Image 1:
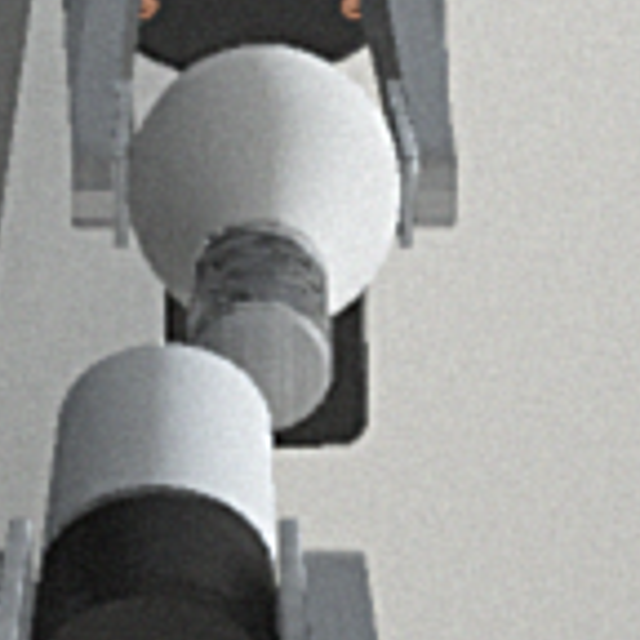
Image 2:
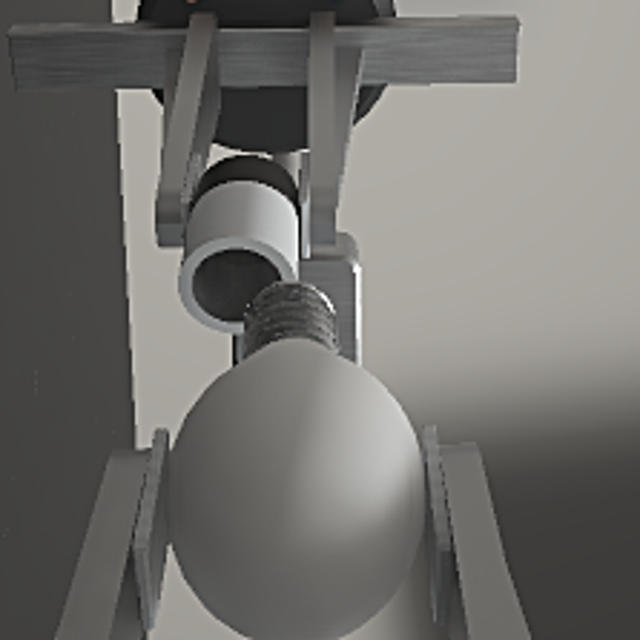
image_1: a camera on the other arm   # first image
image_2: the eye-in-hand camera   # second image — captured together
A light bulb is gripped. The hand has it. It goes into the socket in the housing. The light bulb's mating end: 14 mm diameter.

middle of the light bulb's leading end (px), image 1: [257, 370]
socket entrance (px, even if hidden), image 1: [163, 430]
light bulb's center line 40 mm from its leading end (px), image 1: [264, 148]
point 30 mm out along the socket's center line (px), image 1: [172, 214]
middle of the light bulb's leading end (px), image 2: [290, 318]
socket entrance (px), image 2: [237, 286]
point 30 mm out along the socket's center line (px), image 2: [219, 445]
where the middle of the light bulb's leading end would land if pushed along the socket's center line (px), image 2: [291, 287]
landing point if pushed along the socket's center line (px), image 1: [259, 427]
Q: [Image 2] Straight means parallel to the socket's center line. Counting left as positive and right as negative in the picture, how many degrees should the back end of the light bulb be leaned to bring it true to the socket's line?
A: 2°
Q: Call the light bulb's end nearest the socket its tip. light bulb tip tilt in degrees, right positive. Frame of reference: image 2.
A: -2
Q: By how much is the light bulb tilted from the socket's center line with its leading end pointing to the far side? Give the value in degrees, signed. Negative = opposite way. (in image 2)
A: +6
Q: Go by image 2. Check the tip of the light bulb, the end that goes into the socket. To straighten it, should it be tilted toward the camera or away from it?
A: Toward the camera
